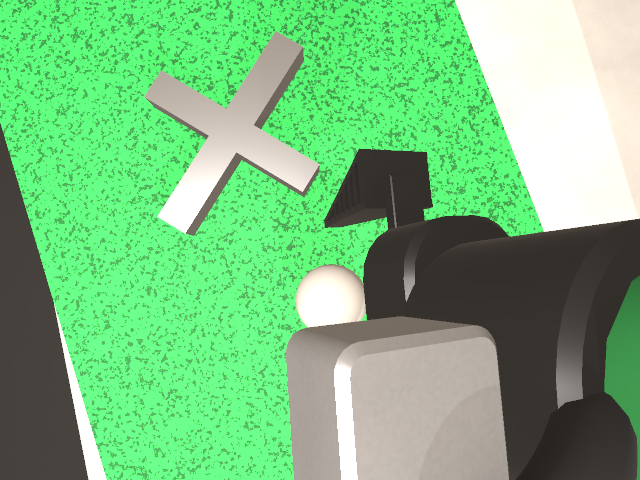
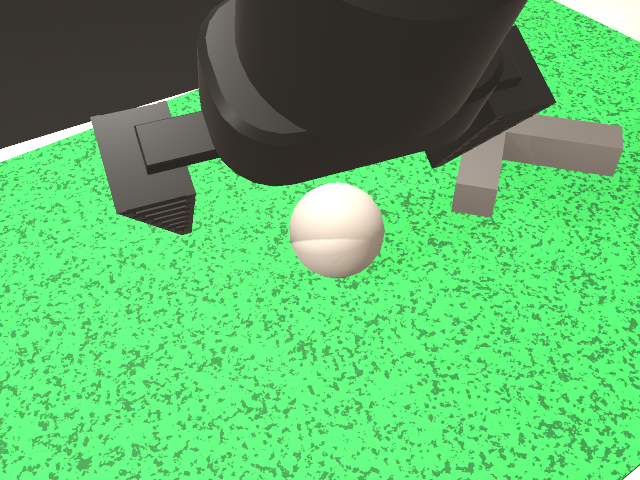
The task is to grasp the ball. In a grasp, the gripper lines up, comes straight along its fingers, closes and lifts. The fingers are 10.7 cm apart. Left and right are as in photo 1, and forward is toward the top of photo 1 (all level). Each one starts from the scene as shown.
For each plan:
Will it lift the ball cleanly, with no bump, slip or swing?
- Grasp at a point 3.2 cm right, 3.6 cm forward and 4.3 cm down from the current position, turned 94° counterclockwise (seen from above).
No
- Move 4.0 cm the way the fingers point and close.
Yes
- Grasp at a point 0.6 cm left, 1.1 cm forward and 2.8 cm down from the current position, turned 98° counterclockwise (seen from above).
Yes
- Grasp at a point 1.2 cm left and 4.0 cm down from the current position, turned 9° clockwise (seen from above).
Yes
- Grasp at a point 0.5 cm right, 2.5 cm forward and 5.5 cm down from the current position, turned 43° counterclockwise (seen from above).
No
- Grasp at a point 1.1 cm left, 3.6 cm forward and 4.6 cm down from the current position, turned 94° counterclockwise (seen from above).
No
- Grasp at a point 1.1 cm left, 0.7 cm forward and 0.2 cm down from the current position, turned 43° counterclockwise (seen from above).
No
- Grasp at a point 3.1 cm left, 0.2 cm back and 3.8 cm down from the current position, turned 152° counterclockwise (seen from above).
No
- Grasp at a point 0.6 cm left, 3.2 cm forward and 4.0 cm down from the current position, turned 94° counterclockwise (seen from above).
No
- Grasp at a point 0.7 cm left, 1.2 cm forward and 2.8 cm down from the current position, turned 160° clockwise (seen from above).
Yes
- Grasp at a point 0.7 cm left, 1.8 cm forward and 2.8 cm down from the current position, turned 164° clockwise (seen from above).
Yes
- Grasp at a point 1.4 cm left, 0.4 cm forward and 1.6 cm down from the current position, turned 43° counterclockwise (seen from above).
No
